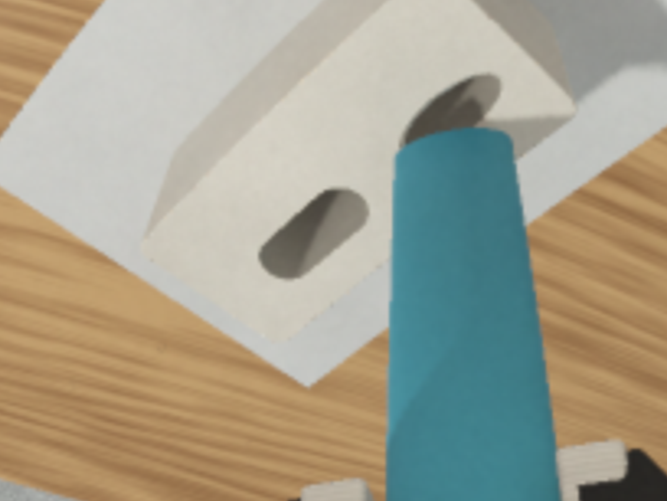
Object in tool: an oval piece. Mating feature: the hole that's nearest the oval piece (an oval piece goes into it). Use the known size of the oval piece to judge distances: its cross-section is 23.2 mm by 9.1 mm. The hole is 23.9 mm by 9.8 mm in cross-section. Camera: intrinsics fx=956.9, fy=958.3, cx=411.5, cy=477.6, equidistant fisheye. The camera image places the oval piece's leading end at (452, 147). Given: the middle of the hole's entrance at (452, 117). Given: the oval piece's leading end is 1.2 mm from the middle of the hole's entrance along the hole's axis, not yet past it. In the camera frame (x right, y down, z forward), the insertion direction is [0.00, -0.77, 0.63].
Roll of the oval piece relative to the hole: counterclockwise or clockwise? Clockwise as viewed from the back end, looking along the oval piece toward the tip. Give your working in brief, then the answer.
Across its tip, its midline runs from (401, 156) to (503, 137)
Matched to the hole, that would run from (415, 177) to (491, 116)
So it's rolled about 31° clockwise
Answer: Clockwise

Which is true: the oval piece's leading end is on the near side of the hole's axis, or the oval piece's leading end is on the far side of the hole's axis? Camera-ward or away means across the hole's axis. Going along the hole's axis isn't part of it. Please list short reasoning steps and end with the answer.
Tip at (452, 147), hole at (452, 117)
Gap along the axis ≈ 1.2 mm
Pushed straight in, it lands at (452, 143)
Its miss has a component of 26.1 px to the far side
Scale that way ≈ 4.41 px/mm
Offset = 26.1 / 4.41 = 5.9 mm
Answer: Far side

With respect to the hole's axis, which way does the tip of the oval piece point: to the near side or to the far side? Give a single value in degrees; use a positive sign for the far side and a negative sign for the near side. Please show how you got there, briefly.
Tip at (452, 147)
50 mm back along its center line: (462, 314)
If it were straight, that would be at (462, 314)
The difference has a component of 0.0 px to the near side
At about 4.89 px/mm, that's 0.0 / 4.89 = 0.0 mm
Its back end leans asin(0.0 / 50) = 0° that way
Answer: 0
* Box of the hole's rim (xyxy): [405, 77, 501, 156]
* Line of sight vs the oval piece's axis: 31°
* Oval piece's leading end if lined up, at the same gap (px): (452, 120)
